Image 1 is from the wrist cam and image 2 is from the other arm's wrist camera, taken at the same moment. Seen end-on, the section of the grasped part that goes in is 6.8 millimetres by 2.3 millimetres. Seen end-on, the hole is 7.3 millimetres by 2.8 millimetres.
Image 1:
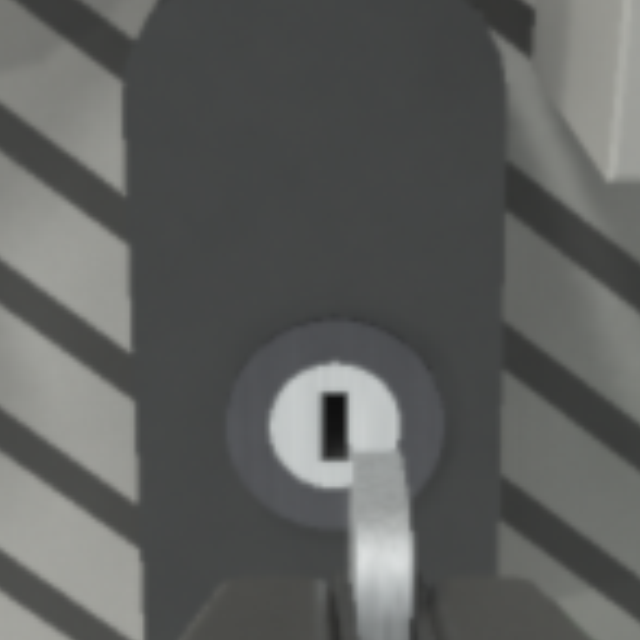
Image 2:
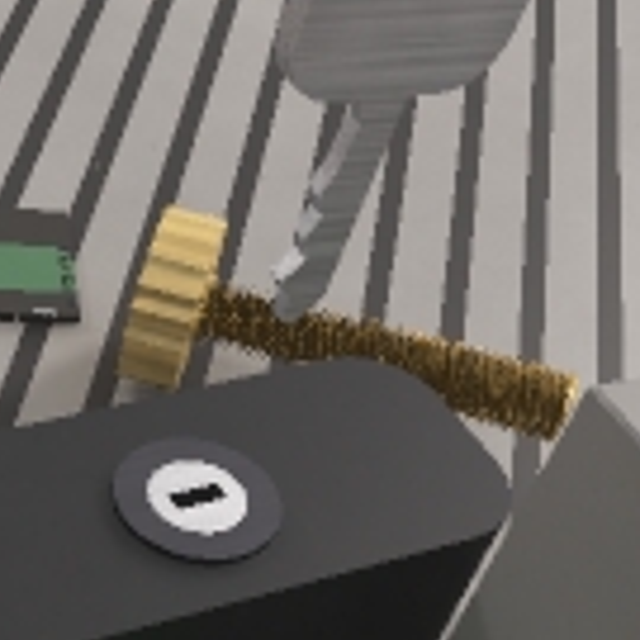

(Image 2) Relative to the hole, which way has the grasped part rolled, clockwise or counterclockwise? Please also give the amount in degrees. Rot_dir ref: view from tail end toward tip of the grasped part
1.3° clockwise

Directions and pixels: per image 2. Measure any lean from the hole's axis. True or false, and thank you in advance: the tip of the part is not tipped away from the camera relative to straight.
True

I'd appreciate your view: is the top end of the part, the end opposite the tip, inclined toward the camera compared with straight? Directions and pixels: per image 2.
No

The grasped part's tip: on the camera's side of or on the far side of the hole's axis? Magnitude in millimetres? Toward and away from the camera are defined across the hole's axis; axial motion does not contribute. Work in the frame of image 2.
0 mm

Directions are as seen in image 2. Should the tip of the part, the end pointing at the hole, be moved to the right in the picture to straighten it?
Yes
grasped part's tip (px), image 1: [364, 503]
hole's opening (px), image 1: [334, 426]
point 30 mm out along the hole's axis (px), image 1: [338, 528]
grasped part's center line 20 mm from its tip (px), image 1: [369, 570]
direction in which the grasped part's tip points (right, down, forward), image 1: [0.03, -0.28, 0.96]
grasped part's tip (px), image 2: [284, 315]
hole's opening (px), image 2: [197, 496]
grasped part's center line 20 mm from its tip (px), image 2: [349, 154]
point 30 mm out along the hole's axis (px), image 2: [257, 305]
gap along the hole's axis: 30 mm
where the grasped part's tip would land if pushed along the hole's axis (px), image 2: [221, 504]
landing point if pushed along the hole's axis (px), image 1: [357, 404]

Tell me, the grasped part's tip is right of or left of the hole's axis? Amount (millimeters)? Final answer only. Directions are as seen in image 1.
2 mm right

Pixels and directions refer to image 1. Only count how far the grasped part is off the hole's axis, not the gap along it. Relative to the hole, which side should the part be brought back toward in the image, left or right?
Left

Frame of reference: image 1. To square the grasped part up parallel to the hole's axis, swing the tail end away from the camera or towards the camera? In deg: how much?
3.9° away
